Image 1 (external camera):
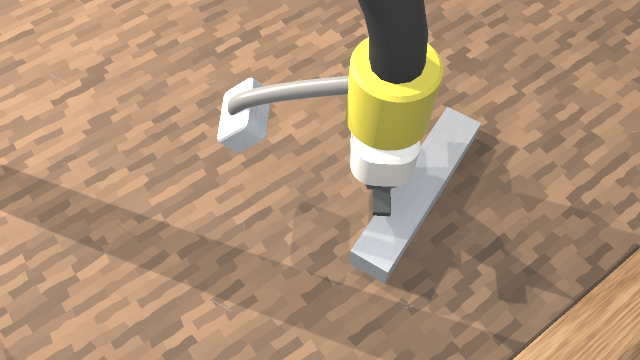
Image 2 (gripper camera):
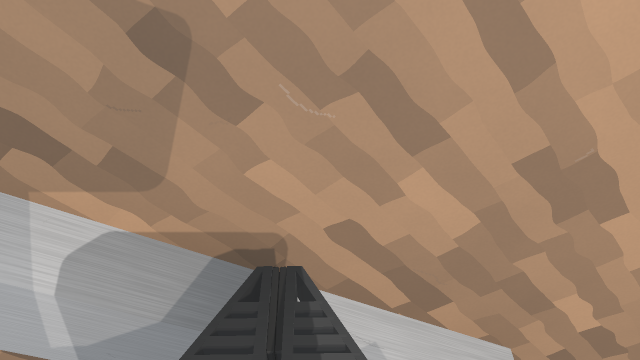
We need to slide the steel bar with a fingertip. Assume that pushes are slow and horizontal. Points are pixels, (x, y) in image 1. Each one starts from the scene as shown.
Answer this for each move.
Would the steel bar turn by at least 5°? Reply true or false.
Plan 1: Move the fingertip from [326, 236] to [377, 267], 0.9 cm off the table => true
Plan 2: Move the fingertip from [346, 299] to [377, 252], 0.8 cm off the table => false
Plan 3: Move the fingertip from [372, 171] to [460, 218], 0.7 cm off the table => true
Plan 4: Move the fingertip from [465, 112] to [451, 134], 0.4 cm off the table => false
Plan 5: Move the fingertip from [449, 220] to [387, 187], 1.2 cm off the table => true
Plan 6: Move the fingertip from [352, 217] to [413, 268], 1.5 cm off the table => true
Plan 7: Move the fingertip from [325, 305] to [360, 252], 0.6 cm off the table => false
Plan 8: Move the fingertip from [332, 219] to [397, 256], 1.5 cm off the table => true
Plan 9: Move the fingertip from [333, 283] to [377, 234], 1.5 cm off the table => false
